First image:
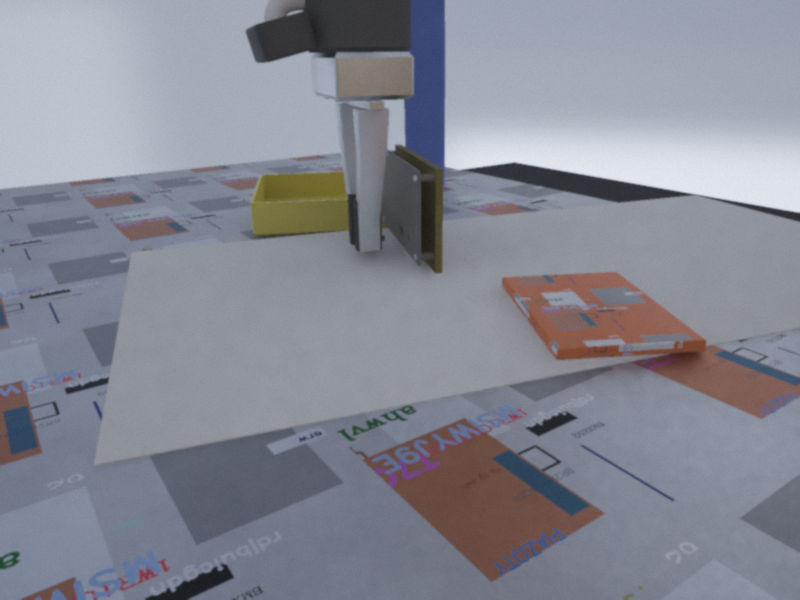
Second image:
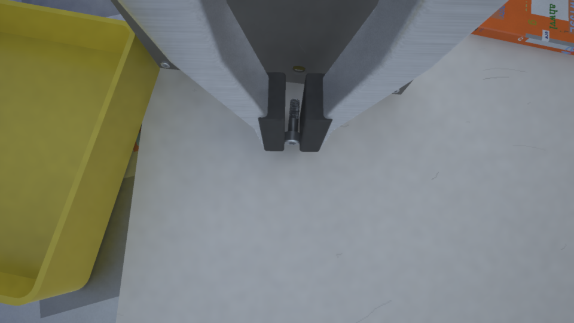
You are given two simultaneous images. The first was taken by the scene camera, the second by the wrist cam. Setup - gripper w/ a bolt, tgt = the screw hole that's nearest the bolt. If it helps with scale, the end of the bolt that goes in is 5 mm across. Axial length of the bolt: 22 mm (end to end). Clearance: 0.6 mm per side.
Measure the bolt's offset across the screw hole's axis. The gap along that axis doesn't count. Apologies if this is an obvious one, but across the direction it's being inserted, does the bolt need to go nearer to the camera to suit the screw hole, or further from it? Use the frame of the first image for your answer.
nearer
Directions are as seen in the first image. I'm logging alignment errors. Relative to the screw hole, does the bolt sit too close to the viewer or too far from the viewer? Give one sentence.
It sits too far from the viewer.
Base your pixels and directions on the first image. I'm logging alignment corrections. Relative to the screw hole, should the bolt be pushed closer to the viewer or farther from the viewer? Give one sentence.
It should be pushed closer to the viewer.
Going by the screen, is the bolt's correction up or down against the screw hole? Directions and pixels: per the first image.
The correction is up on the screen.
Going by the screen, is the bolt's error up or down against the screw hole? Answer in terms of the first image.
The error is down on the screen.
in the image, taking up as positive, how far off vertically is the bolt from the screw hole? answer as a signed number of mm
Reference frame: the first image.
-5 mm
